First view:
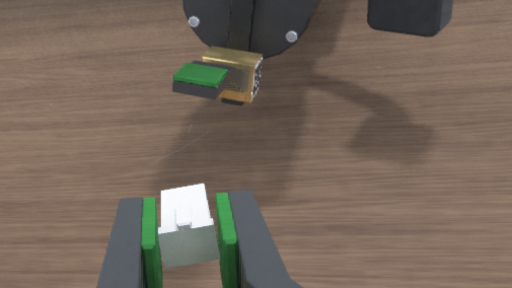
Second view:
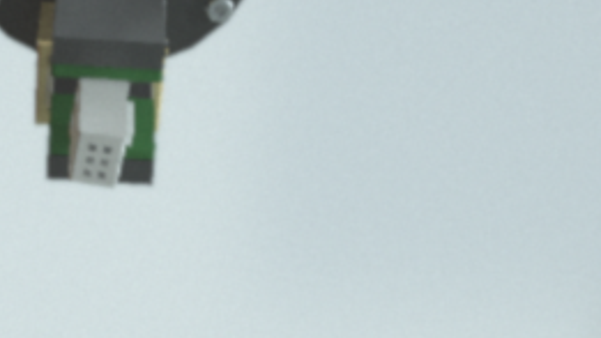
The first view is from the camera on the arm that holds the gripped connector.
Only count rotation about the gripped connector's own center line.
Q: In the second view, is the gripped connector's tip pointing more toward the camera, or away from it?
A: Toward

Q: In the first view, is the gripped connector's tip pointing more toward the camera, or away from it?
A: Away

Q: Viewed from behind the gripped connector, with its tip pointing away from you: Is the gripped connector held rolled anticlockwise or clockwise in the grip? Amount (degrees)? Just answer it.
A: Anticlockwise, 6.8 degrees
